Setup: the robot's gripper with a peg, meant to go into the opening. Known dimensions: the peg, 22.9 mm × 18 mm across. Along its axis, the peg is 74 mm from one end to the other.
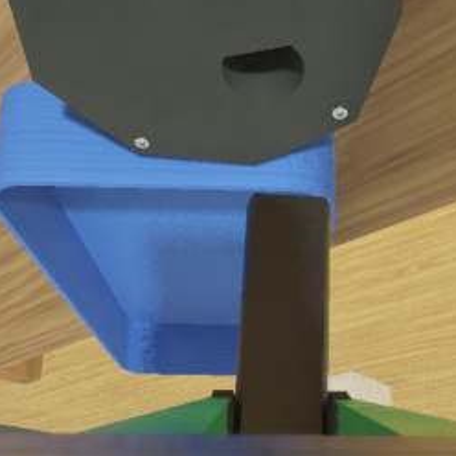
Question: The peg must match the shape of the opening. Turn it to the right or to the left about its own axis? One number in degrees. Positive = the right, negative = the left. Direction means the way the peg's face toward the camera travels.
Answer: -15
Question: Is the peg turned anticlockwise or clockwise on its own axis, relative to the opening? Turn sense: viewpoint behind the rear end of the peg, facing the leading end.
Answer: clockwise
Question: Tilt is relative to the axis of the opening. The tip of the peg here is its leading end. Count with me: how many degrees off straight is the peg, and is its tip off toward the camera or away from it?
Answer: 4 degrees, away from the camera.
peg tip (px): (288, 208)
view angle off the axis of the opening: 47°
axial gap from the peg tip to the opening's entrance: 45 mm
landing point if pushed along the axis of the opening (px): (290, 68)
